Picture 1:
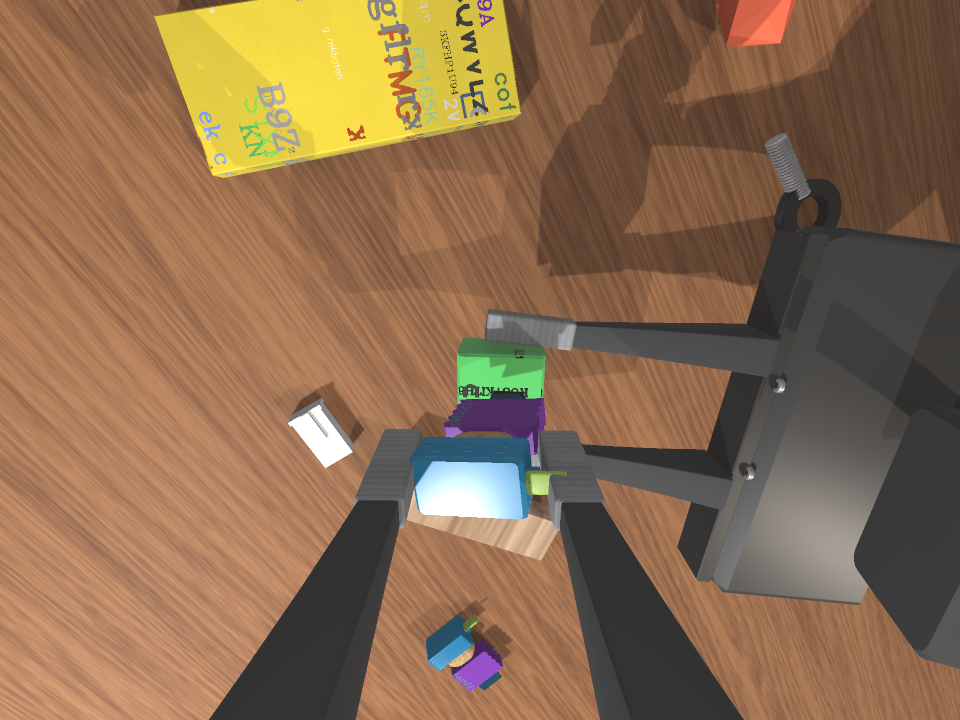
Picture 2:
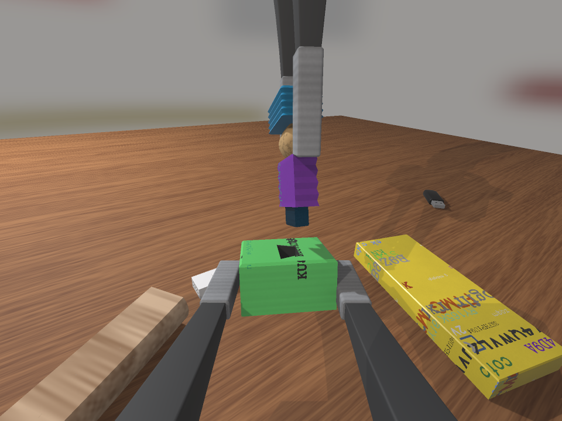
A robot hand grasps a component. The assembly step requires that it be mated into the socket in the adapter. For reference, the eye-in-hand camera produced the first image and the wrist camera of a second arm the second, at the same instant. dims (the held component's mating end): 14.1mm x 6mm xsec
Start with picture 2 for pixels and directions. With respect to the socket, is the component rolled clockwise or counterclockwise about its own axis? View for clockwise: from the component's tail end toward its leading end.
counterclockwise
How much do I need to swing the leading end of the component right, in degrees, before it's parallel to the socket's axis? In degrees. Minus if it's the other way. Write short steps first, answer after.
Leading end at (298, 225)
30 mm back along its center line: (294, 147)
If it were straight, that would be at (297, 145)
The difference has a component of 3.0 px left
At about 2.69 px/mm, that's 3.0 / 2.69 = 1.1 mm
Its tail end leans asin(1.1 / 30) = 2° that way, so its leading end points right
Final answer: -2
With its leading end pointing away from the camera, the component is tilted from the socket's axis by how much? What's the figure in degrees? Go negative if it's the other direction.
-9
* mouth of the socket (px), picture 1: (508, 401)
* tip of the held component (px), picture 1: (506, 402)
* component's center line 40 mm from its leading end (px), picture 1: (475, 470)
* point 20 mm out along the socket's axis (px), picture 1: (507, 428)
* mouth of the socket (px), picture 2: (288, 250)
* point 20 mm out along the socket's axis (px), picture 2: (287, 200)
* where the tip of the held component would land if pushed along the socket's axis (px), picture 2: (298, 250)
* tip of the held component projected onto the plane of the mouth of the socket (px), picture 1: (507, 390)
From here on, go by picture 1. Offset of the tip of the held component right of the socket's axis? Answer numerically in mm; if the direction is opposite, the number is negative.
-0.3
